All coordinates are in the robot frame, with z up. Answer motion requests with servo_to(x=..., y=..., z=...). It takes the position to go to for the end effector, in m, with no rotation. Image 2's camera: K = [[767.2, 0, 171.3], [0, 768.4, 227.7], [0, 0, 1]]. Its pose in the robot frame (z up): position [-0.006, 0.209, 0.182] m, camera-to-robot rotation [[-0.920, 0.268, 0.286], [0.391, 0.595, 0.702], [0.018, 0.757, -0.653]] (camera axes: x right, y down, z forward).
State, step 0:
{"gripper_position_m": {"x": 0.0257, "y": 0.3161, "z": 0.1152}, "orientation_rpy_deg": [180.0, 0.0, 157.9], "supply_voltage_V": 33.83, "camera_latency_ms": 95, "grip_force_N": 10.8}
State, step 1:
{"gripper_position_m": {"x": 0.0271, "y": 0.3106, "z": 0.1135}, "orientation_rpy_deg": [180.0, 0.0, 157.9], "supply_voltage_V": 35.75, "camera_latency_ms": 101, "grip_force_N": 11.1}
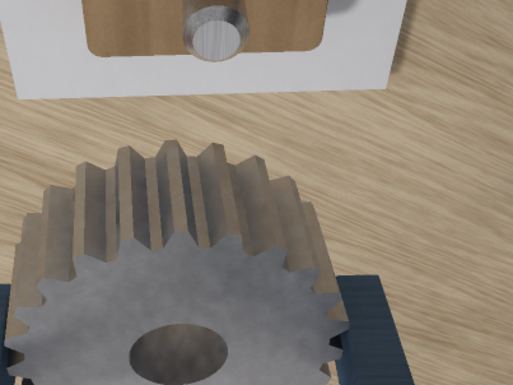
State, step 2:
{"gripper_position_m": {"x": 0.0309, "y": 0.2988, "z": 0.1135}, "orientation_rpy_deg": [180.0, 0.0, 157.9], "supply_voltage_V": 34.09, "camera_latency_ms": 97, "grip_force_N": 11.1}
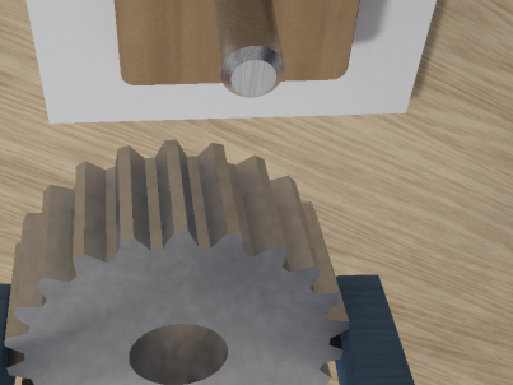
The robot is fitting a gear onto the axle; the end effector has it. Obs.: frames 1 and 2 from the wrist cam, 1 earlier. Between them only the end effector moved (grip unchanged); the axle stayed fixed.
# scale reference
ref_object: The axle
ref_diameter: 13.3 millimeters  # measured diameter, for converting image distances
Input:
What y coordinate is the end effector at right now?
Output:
0.2988 m

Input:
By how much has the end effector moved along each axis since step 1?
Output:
{"x": 0.0038, "y": -0.0118, "z": 0.0000}

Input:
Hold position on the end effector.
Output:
servo_to(x=0.0309, y=0.2988, z=0.1135)
